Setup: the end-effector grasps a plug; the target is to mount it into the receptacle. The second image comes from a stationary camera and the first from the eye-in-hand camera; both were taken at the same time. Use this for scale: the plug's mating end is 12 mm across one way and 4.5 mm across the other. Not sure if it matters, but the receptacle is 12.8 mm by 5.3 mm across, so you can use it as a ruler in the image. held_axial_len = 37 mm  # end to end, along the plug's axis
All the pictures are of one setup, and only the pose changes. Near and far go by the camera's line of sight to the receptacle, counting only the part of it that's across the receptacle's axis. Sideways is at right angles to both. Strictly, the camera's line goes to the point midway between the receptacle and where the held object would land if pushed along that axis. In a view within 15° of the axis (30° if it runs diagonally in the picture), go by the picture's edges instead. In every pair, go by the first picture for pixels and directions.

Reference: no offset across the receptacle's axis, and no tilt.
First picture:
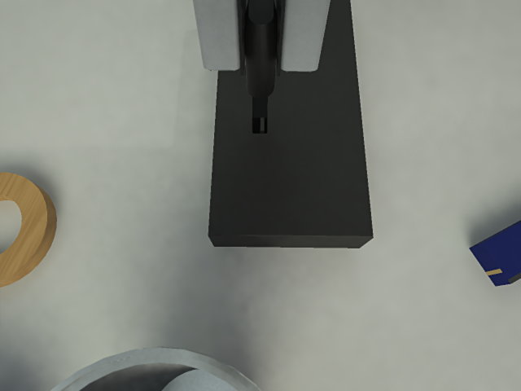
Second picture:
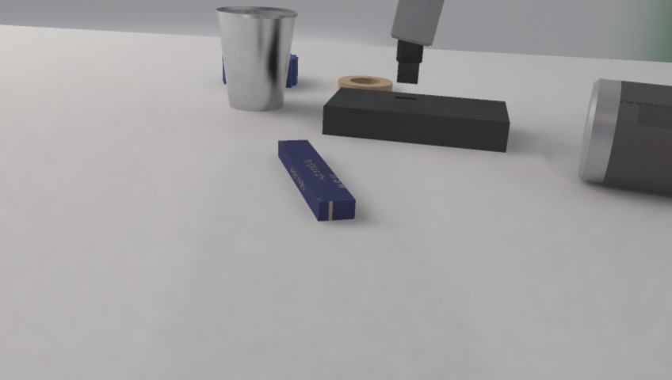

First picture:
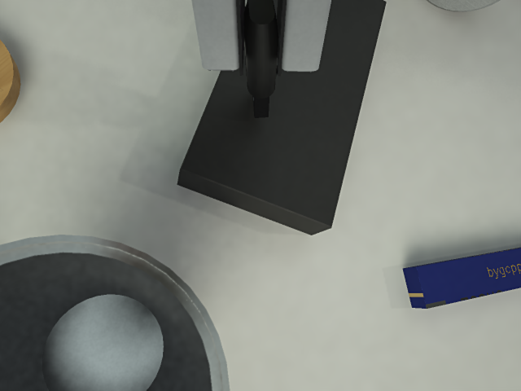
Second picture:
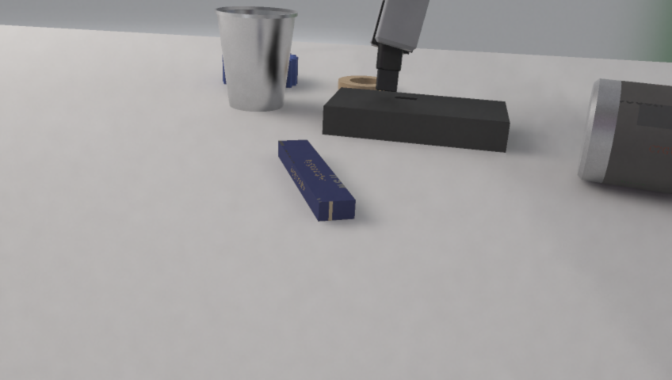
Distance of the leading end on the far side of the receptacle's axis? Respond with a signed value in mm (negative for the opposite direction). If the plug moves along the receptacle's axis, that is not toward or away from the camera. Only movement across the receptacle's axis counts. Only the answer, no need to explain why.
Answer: -11.8
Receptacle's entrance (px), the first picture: (267, 78)
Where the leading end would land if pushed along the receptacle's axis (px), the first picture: (257, 106)

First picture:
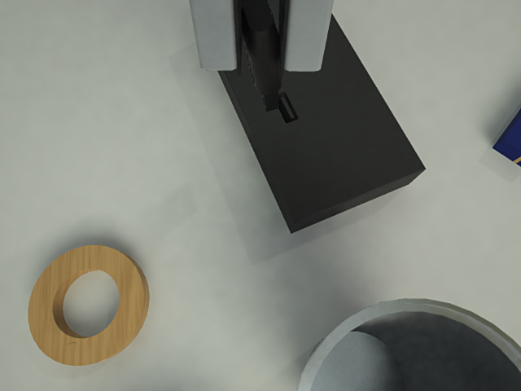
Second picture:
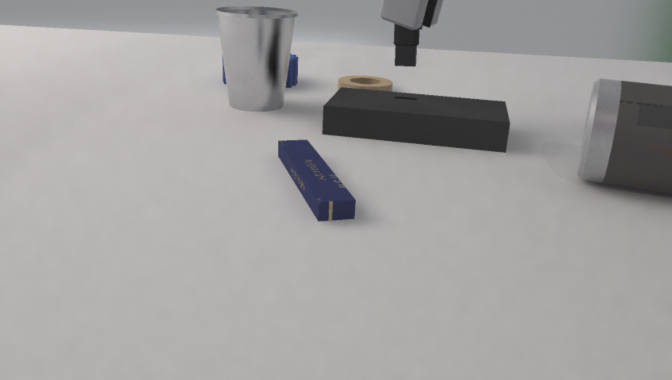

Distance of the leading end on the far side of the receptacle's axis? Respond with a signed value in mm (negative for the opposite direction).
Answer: -5.9
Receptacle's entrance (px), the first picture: (285, 107)
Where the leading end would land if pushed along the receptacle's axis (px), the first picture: (267, 120)

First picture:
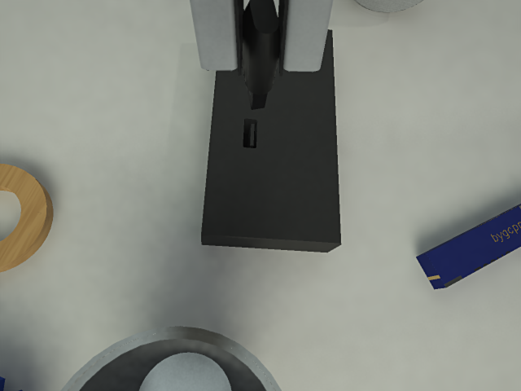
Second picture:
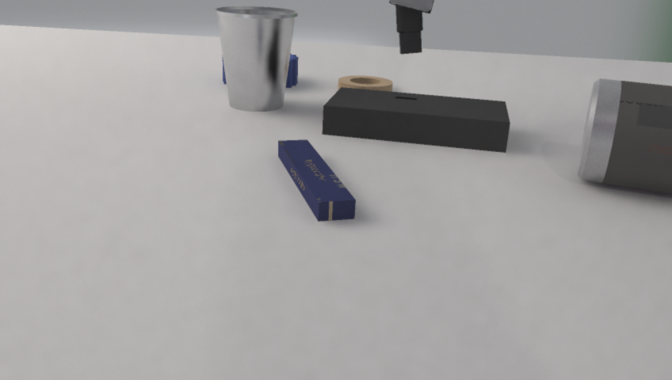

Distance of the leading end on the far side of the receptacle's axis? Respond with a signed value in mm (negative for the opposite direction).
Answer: 0.2
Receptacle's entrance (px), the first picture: (250, 133)
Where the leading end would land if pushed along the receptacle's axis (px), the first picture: (245, 131)
